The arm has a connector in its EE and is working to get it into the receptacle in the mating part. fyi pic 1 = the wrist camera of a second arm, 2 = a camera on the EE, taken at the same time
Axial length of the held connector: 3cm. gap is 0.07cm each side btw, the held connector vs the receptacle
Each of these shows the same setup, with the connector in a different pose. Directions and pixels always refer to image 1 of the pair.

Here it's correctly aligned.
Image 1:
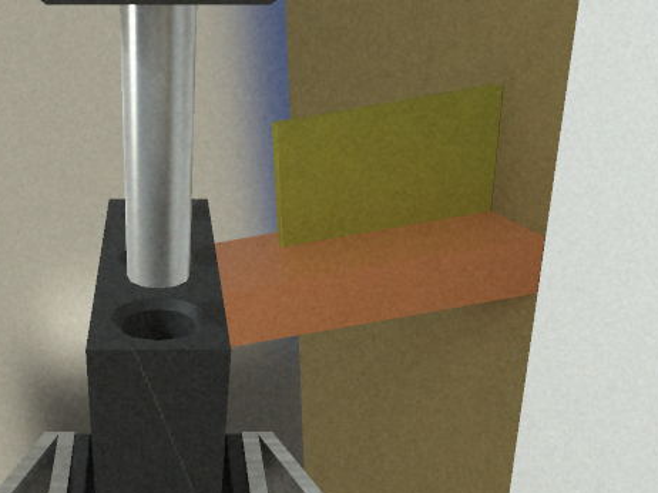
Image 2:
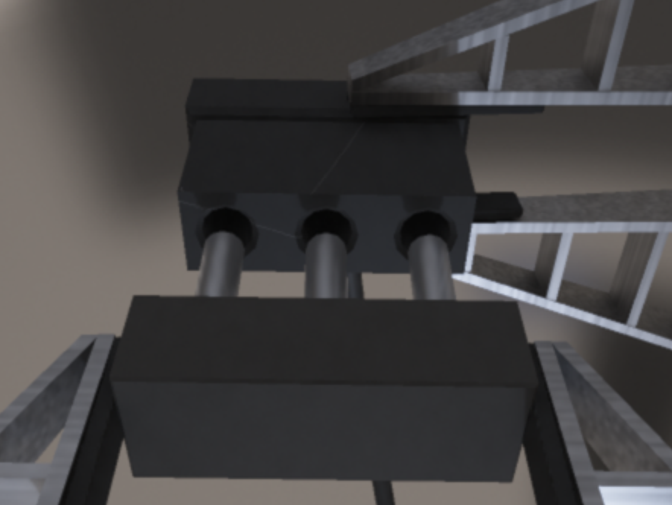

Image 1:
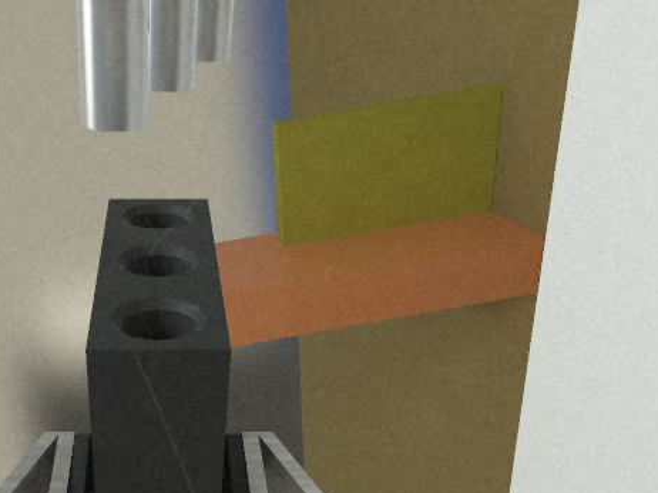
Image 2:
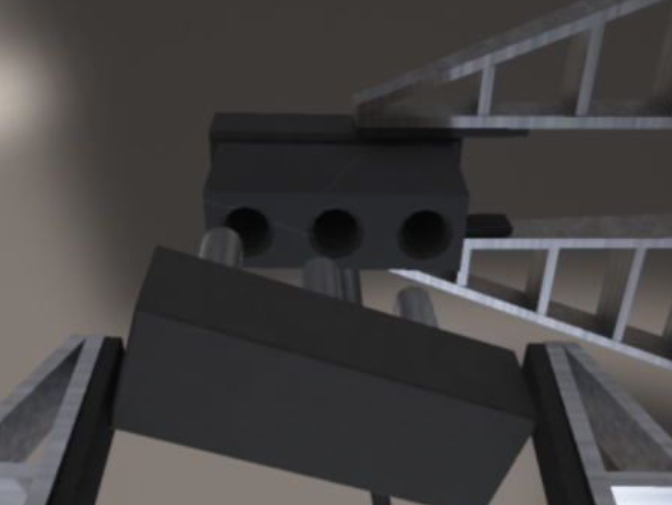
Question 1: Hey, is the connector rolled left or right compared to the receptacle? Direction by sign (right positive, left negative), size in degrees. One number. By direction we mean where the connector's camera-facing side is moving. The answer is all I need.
-18
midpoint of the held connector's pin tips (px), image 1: (166, 85)
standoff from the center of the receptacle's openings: 1.39 cm

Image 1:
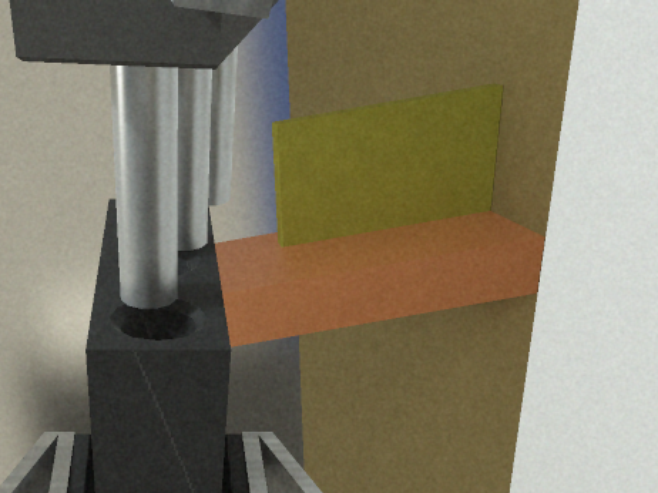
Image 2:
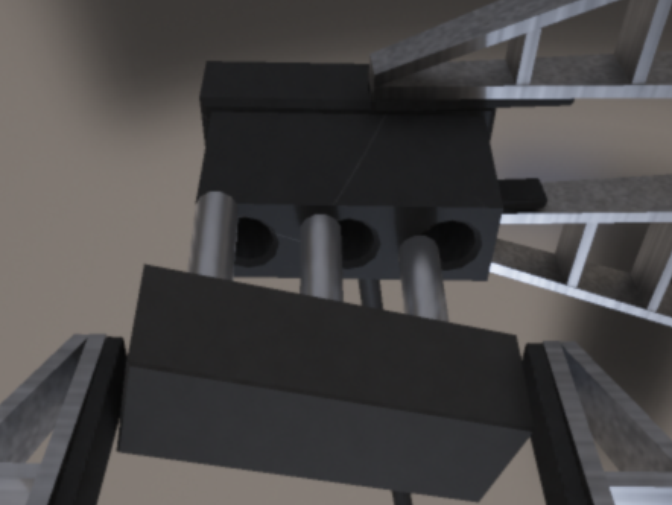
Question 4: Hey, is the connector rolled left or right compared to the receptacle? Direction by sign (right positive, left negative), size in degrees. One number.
-15
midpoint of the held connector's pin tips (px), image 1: (182, 241)
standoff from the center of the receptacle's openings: 0.05 cm

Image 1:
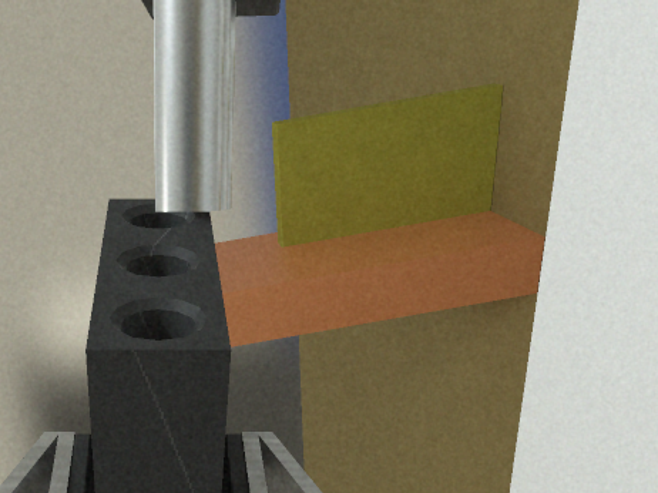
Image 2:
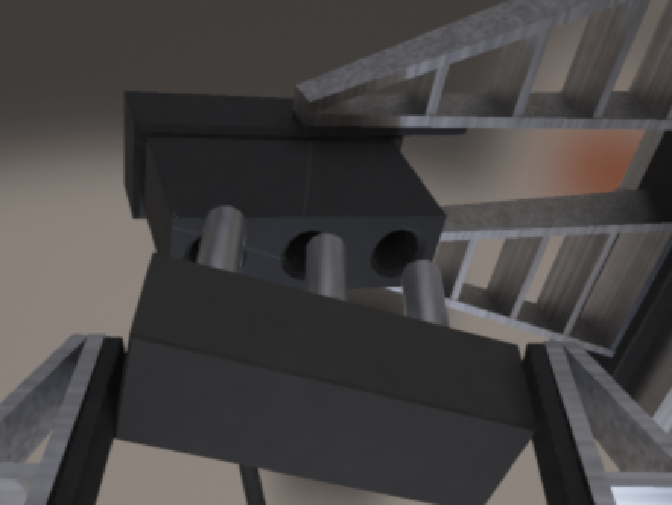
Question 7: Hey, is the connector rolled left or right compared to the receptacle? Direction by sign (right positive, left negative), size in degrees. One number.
-7
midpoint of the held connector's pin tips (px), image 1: (199, 210)
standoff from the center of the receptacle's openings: 0.45 cm

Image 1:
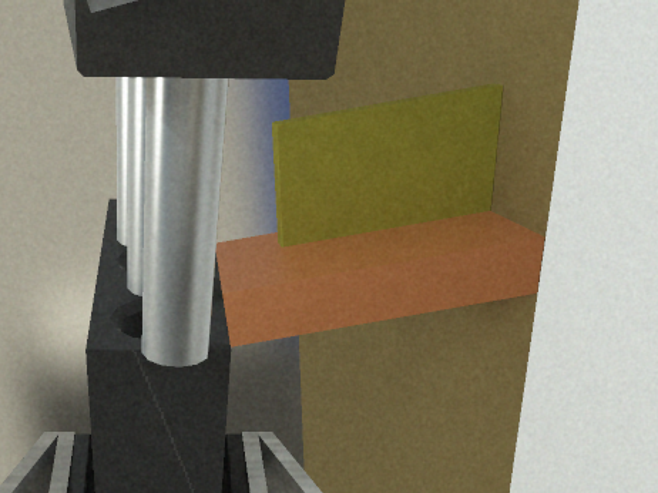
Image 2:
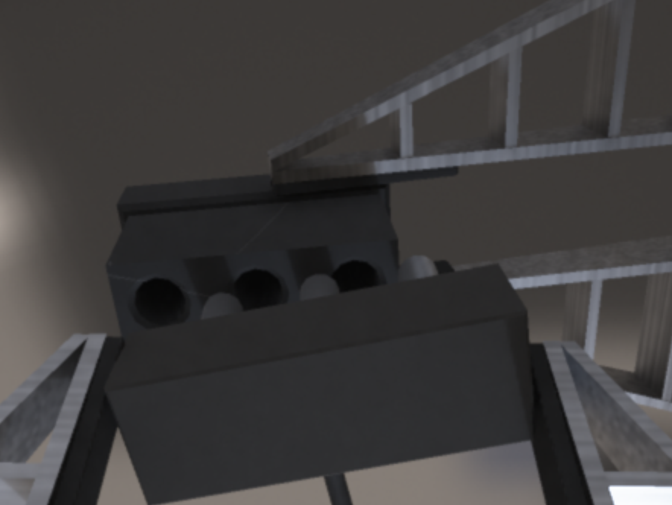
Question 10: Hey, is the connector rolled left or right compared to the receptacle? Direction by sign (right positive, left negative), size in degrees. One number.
7
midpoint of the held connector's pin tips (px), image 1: (156, 287)
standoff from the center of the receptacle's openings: 0.06 cm

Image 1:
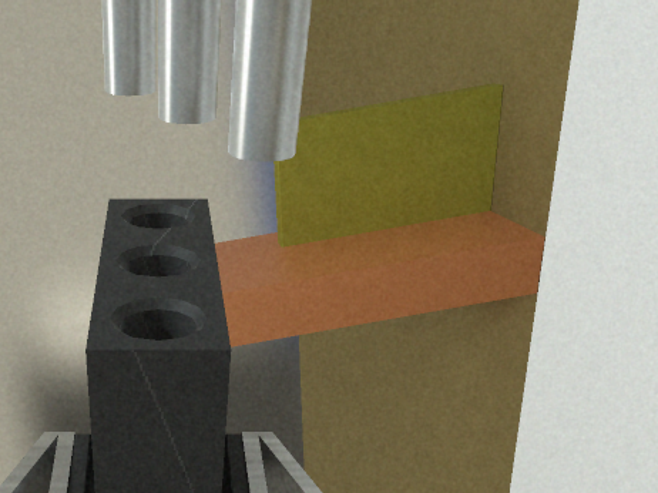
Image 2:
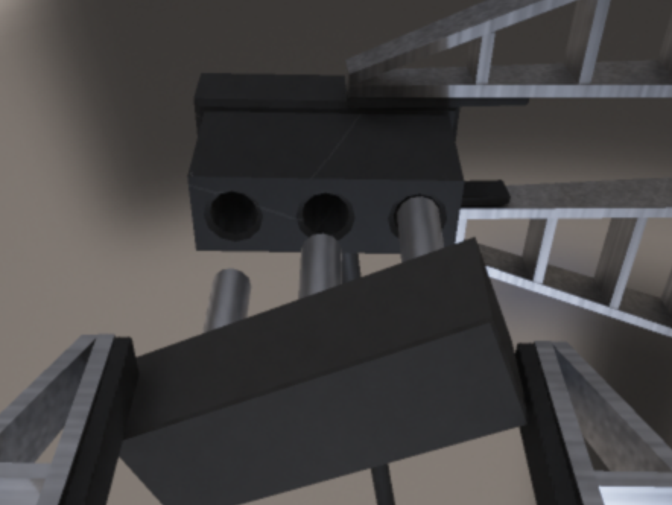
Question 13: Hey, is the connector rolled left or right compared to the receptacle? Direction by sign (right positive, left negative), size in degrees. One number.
25
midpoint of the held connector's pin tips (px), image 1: (187, 117)
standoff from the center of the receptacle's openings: 1.18 cm
